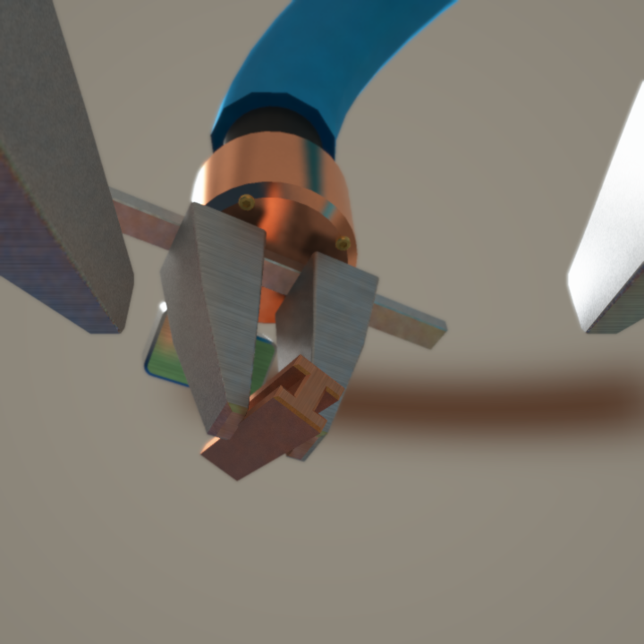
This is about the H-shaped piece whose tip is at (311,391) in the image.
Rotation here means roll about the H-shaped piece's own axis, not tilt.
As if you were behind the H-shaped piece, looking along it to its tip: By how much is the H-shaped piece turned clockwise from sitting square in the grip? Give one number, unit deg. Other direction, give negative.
-21
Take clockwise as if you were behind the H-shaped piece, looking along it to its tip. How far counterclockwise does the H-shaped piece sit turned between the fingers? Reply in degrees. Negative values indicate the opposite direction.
21
